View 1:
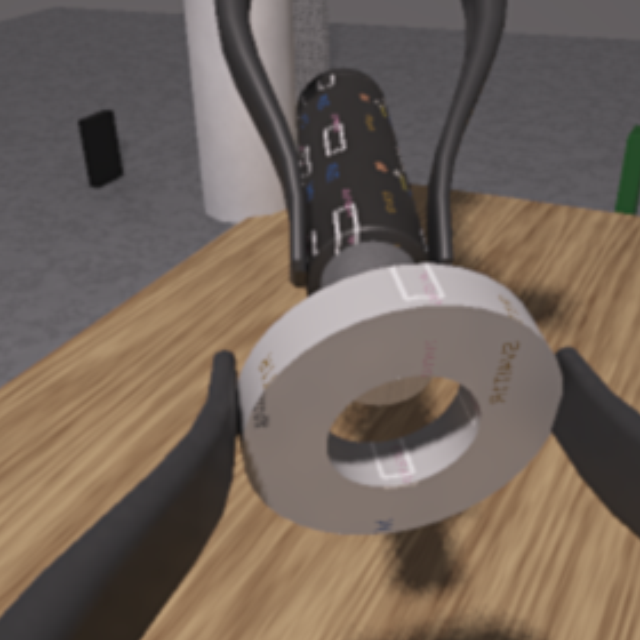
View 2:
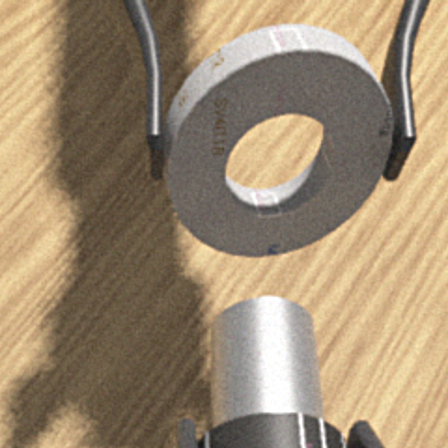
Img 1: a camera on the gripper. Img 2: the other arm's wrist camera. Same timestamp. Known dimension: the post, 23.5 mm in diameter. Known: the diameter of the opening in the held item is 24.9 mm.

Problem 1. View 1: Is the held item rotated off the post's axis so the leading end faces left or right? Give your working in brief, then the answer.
Leading end at (387, 391)
10 mm back along its center line: (404, 434)
If it were straight, that would be at (394, 431)
The difference has a component of 9.0 px right
At about 6.44 px/mm, that's 9.0 / 6.44 = 1.4 mm
Its back end leans asin(1.4 / 10) = 8° that way, so its leading end points left
So: left

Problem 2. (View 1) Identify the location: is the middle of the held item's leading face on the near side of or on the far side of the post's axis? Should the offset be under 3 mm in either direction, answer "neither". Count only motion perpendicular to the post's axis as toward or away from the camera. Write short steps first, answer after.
View 1: leading end at (387, 391), post at (382, 362)
View 2: leading end at (280, 168), post at (261, 332)
Let g be the gap along the axis, d the offset away from view 1's camera, and s the offset to the right in view 1
s ≈ 0.0 mm
In view 1 it looks 4.8 mm out along the axis: 0.62 g + 0.79 d = 4.8
In view 2 it looks 35.8 mm out along the axis: 0.79 g - 0.58 d + 0.22 s = 35.8
Solving: g = 31.6 mm, d = -18.7 mm
So: near side

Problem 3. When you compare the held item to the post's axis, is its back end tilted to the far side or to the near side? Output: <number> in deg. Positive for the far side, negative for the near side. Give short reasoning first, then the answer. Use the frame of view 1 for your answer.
Leading end at (387, 391)
10 mm back along its center line: (404, 434)
If it were straight, that would be at (394, 431)
The difference has a component of 5.2 px to the far side
At about 4.7 px/mm, that's 5.2 / 4.7 = 1.1 mm
Its back end leans asin(1.1 / 10) = 6° that way, so its leading end points to the near side
So: 6

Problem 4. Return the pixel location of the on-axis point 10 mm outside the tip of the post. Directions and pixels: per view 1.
(387, 393)

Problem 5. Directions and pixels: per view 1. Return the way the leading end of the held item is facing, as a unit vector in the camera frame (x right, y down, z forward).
[-0.17, -0.67, 0.73]

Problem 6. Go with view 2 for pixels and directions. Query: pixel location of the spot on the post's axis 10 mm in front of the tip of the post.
(259, 297)

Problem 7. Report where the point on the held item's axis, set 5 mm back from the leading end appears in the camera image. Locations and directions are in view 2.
(275, 154)

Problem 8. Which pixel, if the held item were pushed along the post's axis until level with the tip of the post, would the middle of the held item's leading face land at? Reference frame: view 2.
(290, 274)

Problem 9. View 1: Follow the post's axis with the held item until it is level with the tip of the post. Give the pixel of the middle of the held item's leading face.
(370, 287)
